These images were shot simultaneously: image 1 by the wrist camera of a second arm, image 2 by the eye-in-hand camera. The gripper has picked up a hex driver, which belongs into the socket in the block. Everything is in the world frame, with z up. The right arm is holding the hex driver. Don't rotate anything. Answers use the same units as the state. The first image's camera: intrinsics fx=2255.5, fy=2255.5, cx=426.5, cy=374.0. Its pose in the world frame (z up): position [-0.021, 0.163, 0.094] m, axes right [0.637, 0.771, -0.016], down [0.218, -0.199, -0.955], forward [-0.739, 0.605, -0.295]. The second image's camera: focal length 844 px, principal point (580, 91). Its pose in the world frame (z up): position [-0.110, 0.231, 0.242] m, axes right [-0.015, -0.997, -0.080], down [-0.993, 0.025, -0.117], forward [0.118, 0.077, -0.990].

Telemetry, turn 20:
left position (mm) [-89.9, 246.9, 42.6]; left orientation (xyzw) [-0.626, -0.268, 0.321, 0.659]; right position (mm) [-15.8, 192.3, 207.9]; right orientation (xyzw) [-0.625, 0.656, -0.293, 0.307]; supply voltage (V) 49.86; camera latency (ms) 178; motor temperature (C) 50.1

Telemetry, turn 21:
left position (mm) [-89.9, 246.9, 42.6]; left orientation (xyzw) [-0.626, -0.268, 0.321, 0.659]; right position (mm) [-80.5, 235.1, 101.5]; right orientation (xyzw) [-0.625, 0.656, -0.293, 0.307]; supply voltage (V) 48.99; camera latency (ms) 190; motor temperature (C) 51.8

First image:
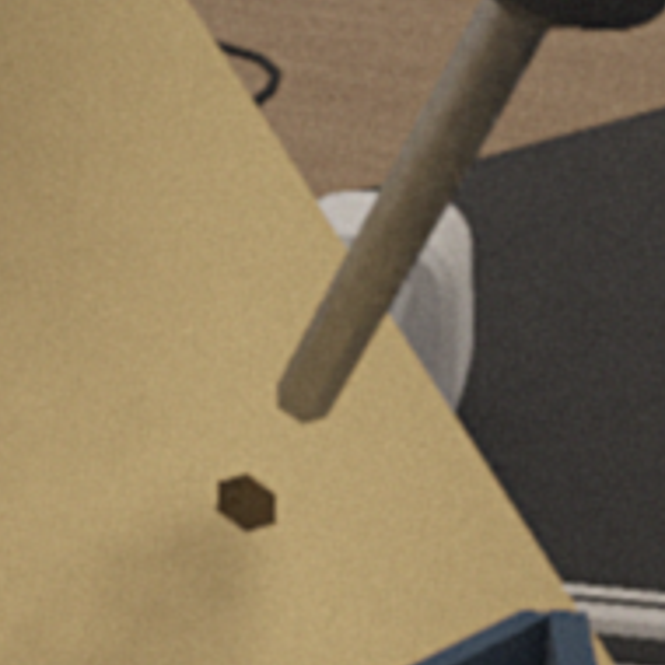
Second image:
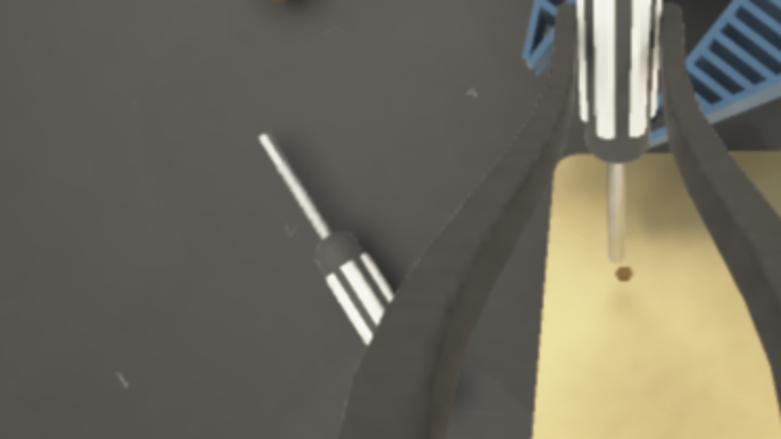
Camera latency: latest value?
190 ms
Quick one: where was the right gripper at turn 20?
[-15.8, 192.3, 207.9]
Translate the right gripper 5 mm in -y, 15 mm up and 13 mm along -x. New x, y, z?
[-93.5, 230.1, 116.5]
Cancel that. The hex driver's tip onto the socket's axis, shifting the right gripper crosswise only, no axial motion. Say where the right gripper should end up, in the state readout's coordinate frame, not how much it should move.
[-79.4, 233.7, 100.6]
